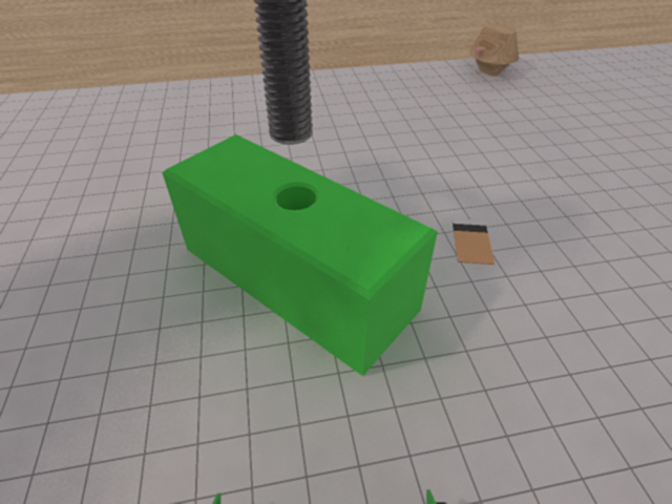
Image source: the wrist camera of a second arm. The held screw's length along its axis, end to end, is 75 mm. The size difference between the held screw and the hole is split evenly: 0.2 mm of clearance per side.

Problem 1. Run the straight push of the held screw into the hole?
Yes. It's lined up and straight, so slide it straight in.
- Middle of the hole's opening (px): (295, 195)
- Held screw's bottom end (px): (291, 134)
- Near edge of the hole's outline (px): (296, 208)
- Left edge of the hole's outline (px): (275, 197)
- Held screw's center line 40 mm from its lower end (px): (281, 11)
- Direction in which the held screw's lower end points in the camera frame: [0.00, 0.72, 0.69]
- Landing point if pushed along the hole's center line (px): (296, 195)
